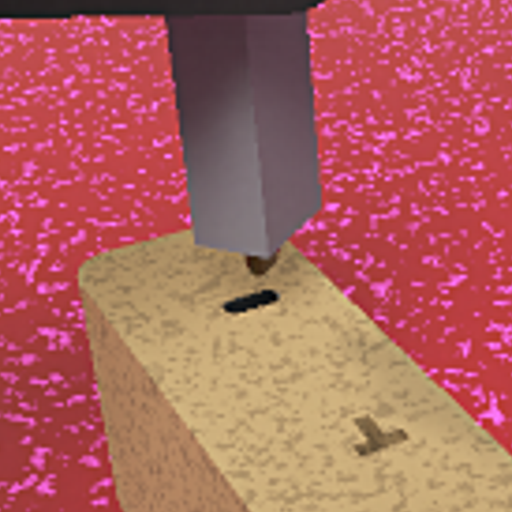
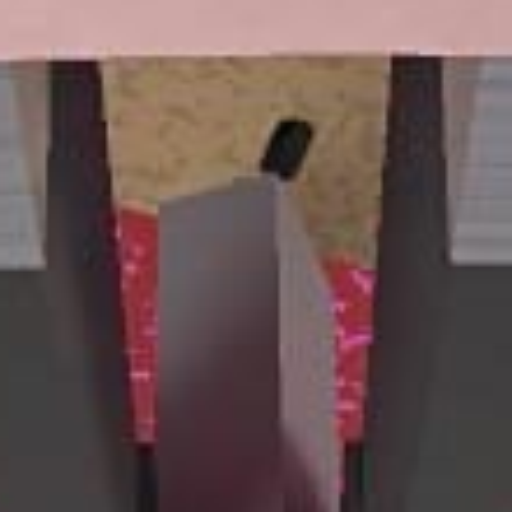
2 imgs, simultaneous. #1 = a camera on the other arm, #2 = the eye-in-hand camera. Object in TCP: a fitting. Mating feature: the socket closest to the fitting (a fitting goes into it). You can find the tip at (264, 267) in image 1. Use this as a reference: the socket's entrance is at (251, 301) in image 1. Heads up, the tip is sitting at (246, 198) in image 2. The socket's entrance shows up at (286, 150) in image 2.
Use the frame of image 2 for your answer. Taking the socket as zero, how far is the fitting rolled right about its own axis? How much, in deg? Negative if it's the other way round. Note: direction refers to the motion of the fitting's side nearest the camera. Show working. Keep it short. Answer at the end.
Across its tip, its midline runs from (237, 201) to (256, 196)
Matched to the socket, that would run from (237, 196) to (256, 201)
So it's rolled about 37° left
=> -37
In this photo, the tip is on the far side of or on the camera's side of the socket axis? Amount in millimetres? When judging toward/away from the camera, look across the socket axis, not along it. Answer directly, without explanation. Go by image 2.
0.0 mm
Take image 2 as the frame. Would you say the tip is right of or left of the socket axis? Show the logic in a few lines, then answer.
Tip at (246, 198), socket at (286, 150)
Gap along the axis ≈ 5.4 mm
Pushed straight in, it lands at (248, 149)
Its miss has a component of 37.7 px left
Scale that way ≈ 13.93 px/mm
Offset = 37.7 / 13.93 = 2.7 mm
=> Left
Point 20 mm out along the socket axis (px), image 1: (235, 132)
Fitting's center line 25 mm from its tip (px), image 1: (240, 37)
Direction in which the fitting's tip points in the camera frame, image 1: [0.00, 0.84, 0.54]
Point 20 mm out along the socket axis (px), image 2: (282, 347)
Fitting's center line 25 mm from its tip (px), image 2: (249, 464)
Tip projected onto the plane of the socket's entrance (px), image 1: (268, 310)
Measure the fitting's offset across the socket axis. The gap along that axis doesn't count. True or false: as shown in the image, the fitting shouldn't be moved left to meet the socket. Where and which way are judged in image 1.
False
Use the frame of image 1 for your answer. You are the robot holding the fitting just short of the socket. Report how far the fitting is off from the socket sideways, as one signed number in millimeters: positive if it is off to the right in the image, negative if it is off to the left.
+1.7 mm
